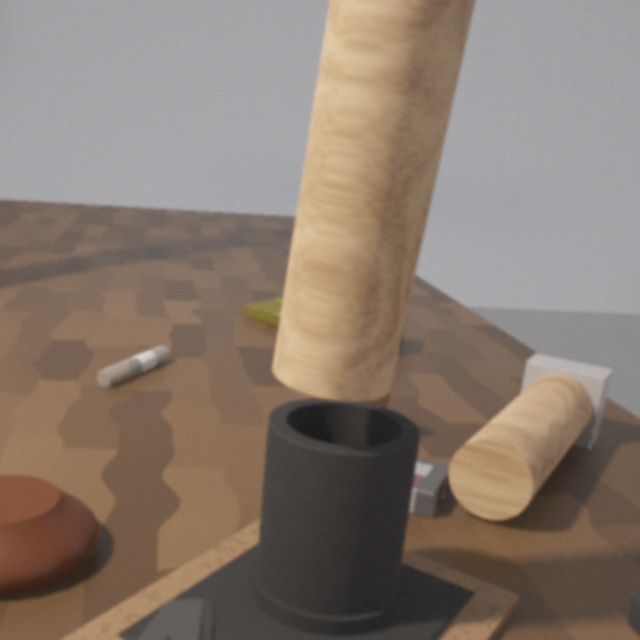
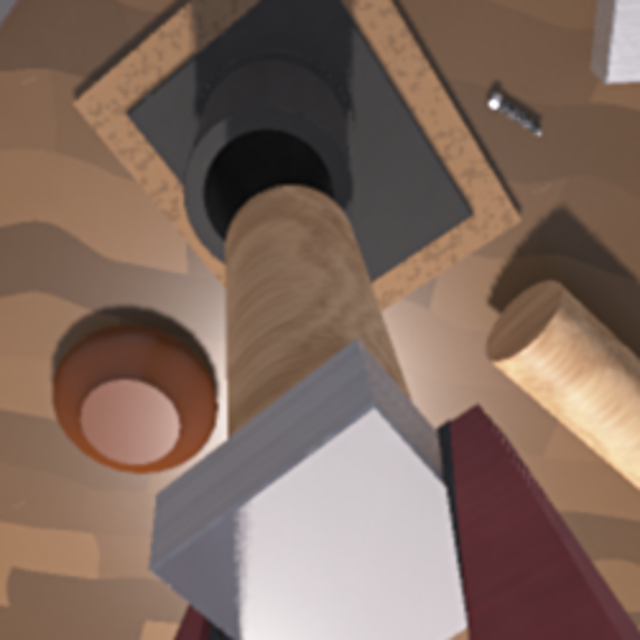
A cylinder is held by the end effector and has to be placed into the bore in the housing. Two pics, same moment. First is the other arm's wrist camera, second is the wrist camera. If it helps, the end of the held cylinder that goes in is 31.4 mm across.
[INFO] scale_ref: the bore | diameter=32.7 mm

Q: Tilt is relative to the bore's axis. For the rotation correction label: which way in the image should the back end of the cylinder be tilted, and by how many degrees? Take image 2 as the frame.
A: Left, 4°
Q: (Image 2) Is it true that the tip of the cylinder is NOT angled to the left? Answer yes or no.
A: no
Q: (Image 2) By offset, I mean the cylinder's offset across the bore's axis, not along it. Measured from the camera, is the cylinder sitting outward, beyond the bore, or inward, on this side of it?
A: Outward
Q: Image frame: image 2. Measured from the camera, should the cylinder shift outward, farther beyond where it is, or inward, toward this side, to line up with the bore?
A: Inward
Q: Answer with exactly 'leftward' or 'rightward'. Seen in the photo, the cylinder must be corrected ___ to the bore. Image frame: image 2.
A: leftward
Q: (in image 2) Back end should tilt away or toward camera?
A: away
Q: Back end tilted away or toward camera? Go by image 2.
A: toward
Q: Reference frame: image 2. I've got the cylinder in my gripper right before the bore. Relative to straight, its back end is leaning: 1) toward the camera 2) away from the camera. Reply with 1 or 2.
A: 1
